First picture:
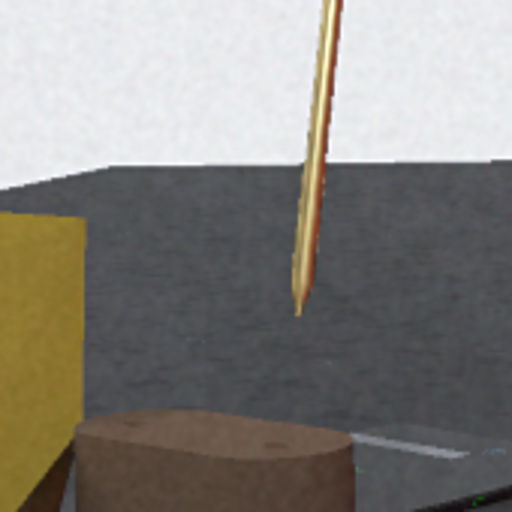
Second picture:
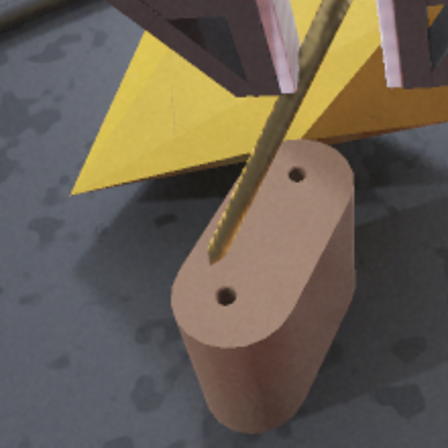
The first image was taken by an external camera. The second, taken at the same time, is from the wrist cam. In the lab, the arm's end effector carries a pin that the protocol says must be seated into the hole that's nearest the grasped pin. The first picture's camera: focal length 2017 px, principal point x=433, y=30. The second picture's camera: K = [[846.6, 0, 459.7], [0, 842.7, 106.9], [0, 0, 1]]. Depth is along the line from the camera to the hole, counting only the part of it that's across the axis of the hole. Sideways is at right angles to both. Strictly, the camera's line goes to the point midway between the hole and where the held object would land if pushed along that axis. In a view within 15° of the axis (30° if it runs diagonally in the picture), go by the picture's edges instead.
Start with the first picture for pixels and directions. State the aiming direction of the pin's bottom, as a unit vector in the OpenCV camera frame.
[-0.09, 0.94, -0.33]

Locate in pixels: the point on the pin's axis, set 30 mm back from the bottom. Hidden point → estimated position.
x=325, y=70

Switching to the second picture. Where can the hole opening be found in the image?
x=226, y=295

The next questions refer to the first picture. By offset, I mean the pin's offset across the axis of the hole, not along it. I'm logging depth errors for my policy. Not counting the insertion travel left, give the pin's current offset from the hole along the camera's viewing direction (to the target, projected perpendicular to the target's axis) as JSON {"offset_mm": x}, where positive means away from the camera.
{"offset_mm": -1}

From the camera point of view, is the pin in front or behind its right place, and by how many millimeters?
In front, 1 mm

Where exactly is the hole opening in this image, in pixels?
x=277, y=444

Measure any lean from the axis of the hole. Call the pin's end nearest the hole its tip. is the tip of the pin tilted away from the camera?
no

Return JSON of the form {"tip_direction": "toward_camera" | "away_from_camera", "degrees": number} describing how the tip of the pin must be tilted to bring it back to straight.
{"tip_direction": "away_from_camera", "degrees": 19}

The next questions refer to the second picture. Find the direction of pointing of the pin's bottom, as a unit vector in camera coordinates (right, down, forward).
[-0.42, 0.60, 0.68]

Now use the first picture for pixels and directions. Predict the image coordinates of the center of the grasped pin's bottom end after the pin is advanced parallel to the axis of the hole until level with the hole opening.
x=302, y=445

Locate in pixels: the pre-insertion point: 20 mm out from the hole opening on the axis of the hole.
x=273, y=272

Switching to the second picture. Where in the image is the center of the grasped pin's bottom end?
x=210, y=264

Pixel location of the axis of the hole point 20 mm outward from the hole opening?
x=208, y=225

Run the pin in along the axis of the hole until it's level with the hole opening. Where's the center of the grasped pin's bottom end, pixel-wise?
x=224, y=314

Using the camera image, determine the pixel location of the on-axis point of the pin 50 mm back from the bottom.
x=329, y=17

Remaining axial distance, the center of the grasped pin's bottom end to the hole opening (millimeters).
15 mm

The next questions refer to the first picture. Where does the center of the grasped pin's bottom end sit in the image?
x=298, y=316
